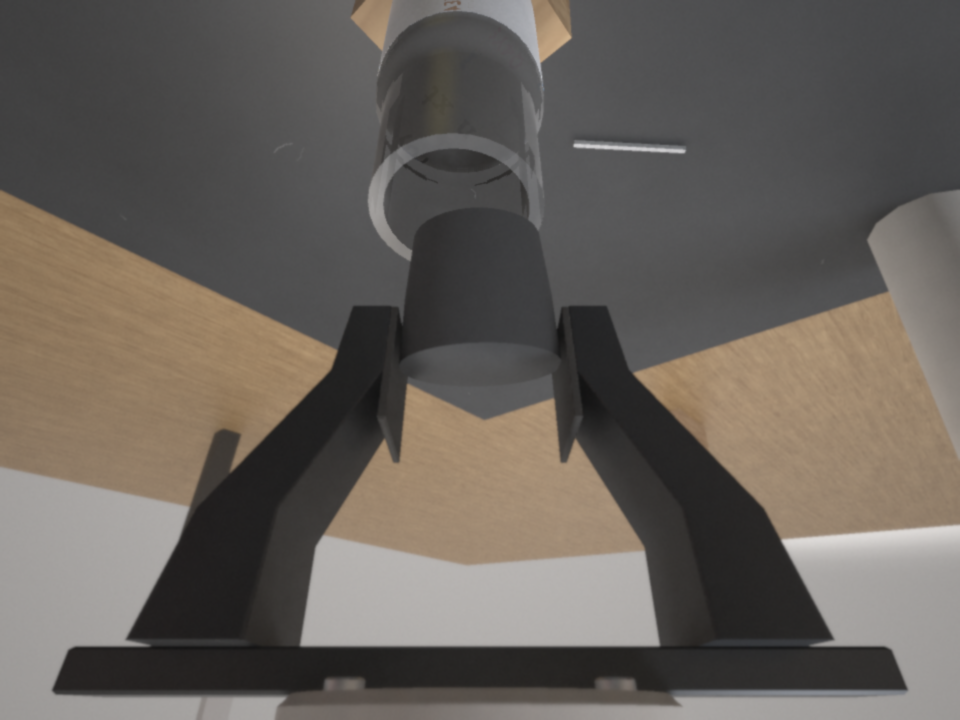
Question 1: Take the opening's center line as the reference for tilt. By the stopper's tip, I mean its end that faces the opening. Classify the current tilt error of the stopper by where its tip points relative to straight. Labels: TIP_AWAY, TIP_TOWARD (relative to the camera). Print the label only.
TIP_TOWARD

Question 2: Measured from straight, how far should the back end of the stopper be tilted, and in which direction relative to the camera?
16°, toward the camera

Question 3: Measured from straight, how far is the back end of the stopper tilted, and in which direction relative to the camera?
16°, away from the camera

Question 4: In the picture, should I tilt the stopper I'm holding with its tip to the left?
No

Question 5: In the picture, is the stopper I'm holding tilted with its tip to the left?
Yes

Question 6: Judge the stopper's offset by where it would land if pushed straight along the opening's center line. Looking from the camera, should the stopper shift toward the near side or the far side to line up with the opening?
Near side

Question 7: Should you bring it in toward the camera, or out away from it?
In toward the camera

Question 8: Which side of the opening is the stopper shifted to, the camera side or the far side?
The far side, 5.0 mm.

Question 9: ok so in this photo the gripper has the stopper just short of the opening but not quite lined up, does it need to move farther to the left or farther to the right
farther to the left

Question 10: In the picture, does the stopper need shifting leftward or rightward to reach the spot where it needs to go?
It needs shifting leftward.
